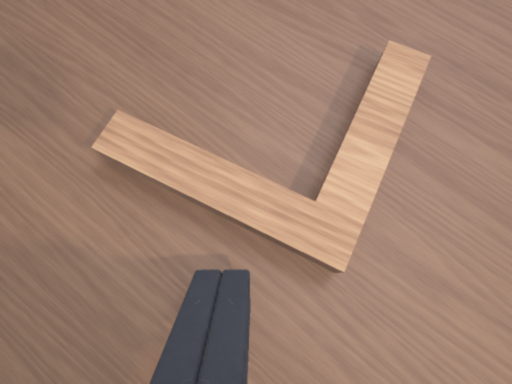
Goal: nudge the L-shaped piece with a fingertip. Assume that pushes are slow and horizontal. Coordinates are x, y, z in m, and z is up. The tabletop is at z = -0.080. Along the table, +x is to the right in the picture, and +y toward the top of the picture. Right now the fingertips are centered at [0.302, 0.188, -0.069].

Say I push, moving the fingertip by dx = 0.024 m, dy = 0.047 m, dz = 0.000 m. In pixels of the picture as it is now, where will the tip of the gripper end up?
[268, 198]

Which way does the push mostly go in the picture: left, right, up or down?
up

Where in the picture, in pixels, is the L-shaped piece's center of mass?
[289, 163]

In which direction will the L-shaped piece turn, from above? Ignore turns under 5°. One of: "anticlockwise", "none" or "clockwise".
none

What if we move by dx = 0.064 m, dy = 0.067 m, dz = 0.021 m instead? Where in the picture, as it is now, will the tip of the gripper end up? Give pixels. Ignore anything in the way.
[350, 149]

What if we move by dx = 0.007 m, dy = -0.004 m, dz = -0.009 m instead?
[237, 296]

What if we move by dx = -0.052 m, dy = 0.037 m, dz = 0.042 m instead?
[83, 196]

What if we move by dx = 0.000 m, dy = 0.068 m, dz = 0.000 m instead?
[226, 163]
